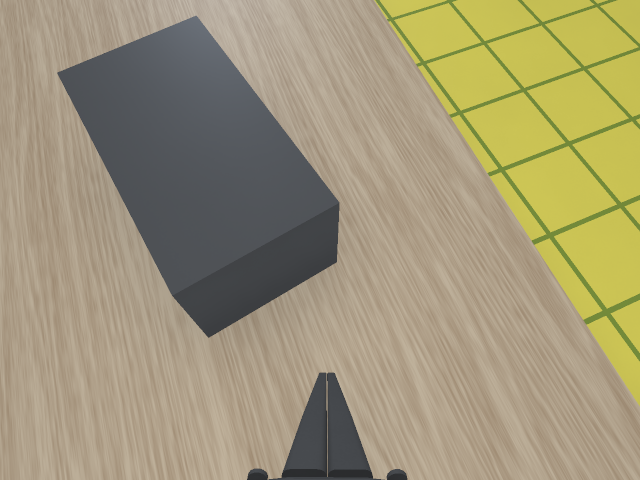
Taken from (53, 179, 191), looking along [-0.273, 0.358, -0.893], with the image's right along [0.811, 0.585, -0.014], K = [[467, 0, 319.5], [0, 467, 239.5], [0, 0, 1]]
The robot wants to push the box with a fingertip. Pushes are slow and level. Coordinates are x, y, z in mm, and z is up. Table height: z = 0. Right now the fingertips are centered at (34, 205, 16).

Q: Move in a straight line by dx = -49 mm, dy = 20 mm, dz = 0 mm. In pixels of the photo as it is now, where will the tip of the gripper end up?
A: (258, 267)

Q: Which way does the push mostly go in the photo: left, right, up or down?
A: up

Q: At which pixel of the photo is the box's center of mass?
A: (202, 171)

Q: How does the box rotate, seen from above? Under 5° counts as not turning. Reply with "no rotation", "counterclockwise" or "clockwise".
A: no rotation

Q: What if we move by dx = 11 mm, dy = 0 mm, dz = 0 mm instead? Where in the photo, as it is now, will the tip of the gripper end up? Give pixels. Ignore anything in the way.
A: (352, 397)

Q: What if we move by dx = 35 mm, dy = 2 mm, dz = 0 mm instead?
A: (411, 434)

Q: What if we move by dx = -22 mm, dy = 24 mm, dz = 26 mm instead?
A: (316, 268)

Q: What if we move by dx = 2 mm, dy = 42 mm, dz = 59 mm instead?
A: (416, 222)
